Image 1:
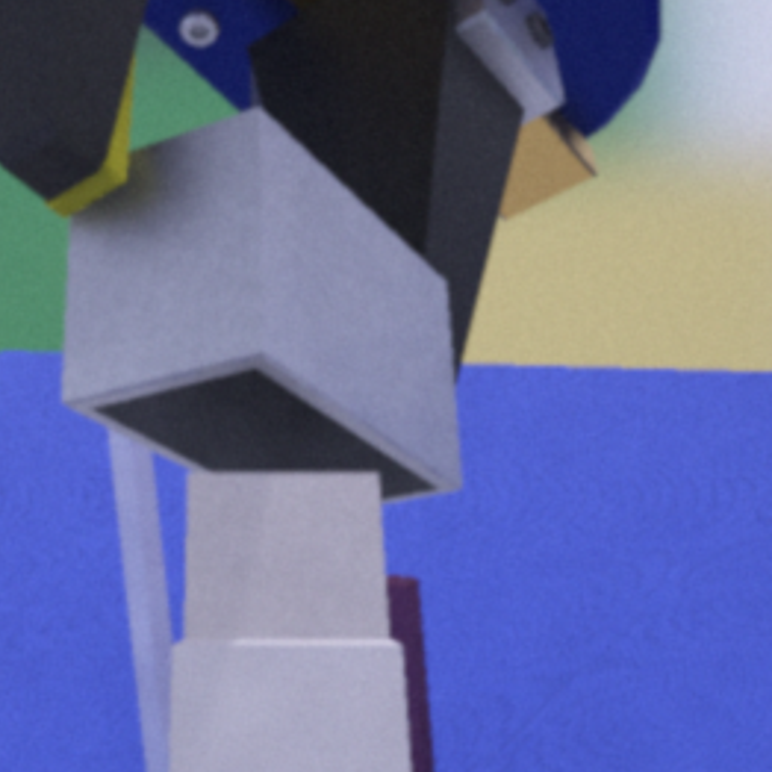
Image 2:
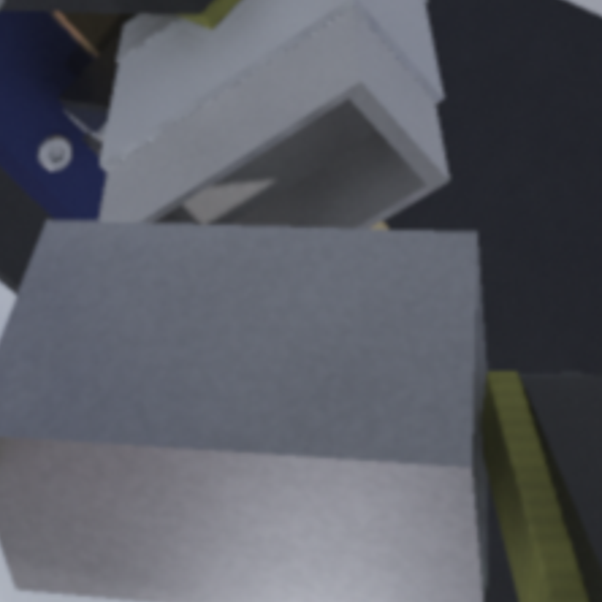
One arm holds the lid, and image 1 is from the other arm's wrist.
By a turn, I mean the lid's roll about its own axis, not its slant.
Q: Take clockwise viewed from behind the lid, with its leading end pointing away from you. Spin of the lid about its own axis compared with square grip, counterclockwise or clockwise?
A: counterclockwise
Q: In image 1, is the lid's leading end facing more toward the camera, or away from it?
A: toward
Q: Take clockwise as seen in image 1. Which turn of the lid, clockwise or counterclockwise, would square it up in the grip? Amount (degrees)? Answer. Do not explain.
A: counterclockwise, 9°
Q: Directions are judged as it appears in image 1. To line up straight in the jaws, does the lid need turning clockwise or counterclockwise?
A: counterclockwise
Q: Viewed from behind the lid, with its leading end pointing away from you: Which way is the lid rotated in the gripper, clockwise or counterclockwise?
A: counterclockwise
